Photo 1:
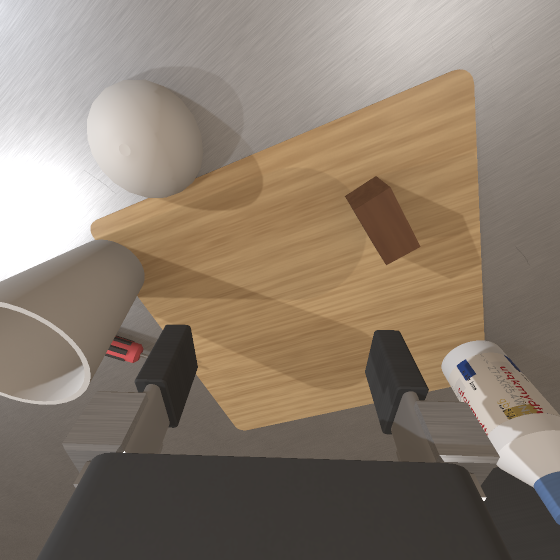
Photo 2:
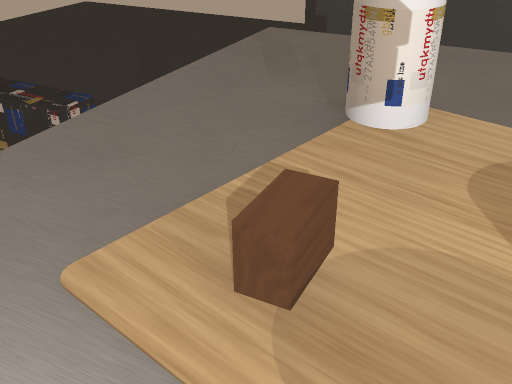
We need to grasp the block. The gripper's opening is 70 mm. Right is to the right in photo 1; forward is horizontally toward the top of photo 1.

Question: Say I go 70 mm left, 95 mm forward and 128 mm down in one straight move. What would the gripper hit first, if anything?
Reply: The dome
